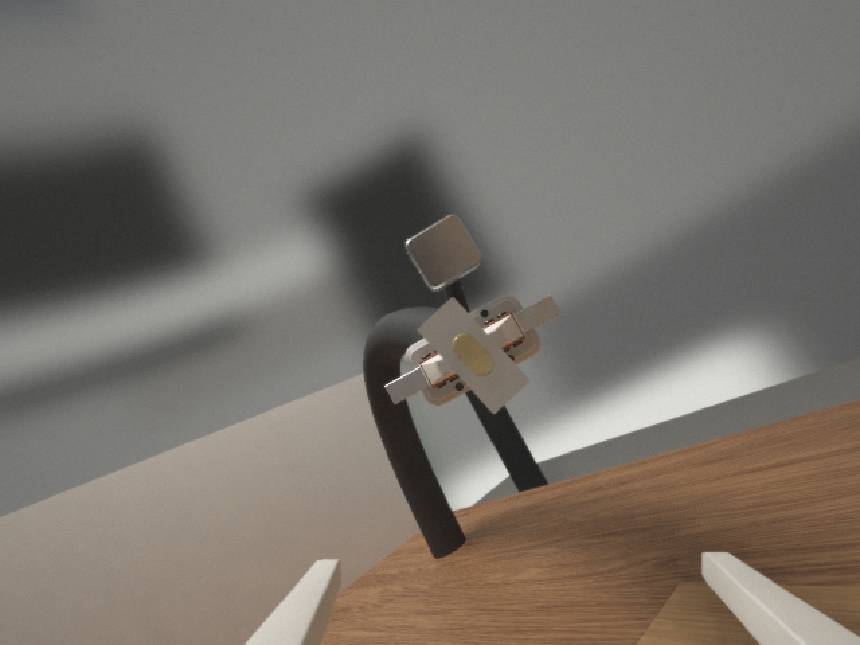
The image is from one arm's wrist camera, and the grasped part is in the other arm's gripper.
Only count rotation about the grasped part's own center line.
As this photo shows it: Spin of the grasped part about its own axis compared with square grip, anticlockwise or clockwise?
Anticlockwise
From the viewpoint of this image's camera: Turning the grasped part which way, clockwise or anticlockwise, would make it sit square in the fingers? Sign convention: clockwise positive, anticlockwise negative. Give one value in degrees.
14
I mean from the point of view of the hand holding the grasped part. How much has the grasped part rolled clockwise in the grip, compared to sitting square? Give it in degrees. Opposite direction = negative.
14
